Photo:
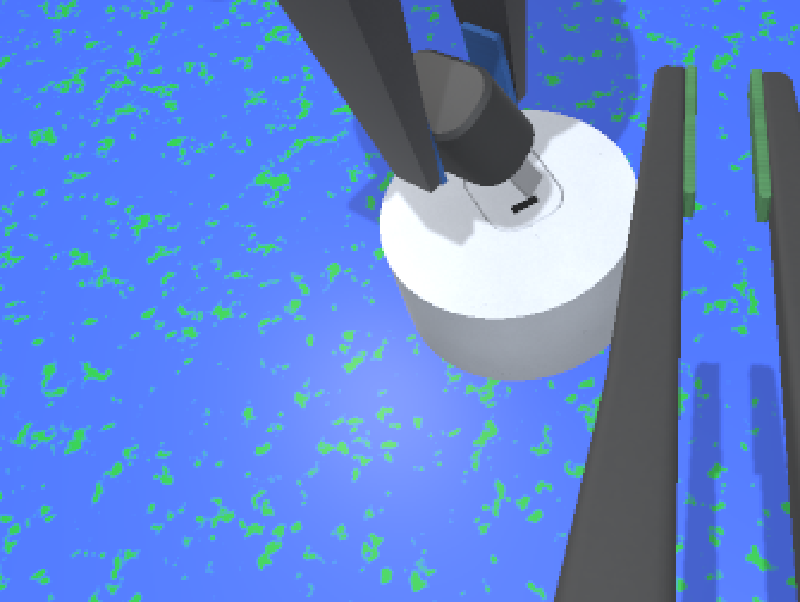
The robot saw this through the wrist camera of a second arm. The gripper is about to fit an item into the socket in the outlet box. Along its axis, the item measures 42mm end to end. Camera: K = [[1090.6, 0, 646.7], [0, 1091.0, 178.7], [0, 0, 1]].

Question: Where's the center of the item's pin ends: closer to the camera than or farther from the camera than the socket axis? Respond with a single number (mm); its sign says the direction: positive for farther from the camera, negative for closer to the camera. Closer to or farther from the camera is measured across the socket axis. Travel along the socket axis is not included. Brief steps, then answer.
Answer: Leading end at x=515, y=179, socket at x=513, y=188
Gap along the axis ≈ 8.8 mm
Pushed straight in, it lands at x=520, y=200
Its miss has a component of 13.8 px closer to the camera
Scale that way ≈ 3.07 px/mm
Offset = 13.8 / 3.07 = 4.5 mm
Answer: -4.5

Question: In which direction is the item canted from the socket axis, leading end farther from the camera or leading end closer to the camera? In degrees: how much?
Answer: 5° farther

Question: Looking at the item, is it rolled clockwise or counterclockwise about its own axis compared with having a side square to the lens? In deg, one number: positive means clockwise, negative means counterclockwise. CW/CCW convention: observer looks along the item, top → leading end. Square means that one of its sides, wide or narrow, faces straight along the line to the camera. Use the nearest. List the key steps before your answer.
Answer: Across its leading end, its midline runs from x=509, y=190 to x=521, y=168
Square to the camera, that would run from x=506, y=188 to x=524, y=170
So it's rolled about 19° counterclockwise
Answer: -19

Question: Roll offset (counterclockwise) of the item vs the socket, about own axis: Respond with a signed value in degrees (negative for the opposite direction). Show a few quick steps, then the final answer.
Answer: Across its leading end, its midline runs from x=509, y=190 to x=521, y=168
Matched to the socket, that would run from x=505, y=187 to x=525, y=171
So it's rolled about 26° counterclockwise
Answer: 26

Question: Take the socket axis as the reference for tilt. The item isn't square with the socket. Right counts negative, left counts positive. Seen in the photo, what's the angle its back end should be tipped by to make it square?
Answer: -19°

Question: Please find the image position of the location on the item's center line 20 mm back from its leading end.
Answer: x=478, y=140

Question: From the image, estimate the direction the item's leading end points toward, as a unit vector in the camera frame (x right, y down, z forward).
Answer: [0.33, 0.45, 0.83]

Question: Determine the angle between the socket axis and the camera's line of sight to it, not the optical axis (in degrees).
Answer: 39

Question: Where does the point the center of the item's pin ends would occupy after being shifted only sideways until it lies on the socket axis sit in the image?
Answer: x=508, y=166
